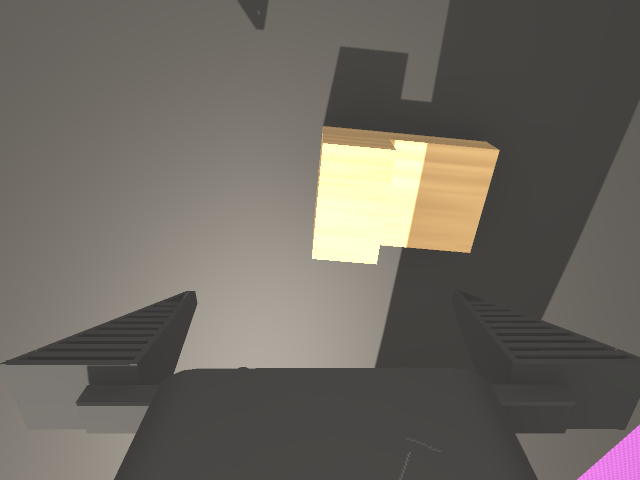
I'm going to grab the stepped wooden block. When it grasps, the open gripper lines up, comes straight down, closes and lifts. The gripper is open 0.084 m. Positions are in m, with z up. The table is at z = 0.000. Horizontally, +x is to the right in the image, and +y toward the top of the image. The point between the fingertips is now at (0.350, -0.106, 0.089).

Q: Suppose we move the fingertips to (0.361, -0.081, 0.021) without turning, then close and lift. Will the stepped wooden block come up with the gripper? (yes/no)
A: yes

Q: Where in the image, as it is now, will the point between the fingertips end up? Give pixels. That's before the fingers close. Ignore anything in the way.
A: (349, 165)
